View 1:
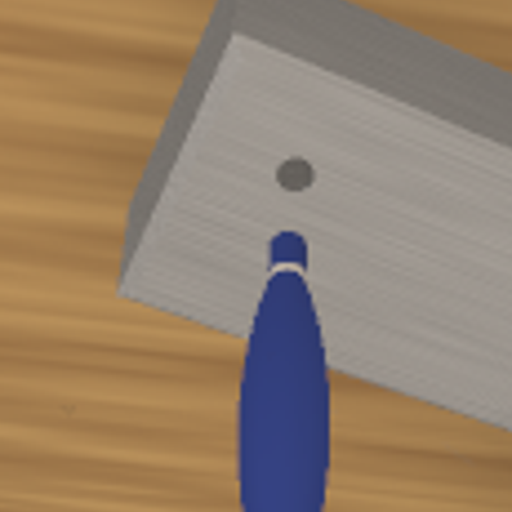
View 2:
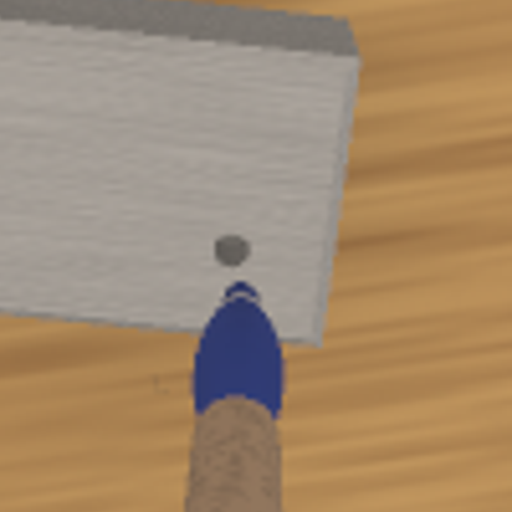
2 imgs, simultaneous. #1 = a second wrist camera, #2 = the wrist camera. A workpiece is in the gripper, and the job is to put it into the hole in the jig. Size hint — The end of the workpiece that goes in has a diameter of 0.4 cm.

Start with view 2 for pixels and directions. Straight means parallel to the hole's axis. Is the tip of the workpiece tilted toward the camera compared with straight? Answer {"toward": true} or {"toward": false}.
{"toward": false}

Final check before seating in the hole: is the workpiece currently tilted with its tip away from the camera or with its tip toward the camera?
It is tilted with its tip 8° away from the camera.

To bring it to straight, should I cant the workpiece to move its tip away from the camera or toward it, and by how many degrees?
Tip toward the camera, 8°

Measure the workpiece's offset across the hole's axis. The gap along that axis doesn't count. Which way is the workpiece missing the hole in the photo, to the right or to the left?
It's missing it to the right.

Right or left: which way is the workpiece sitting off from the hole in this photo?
right
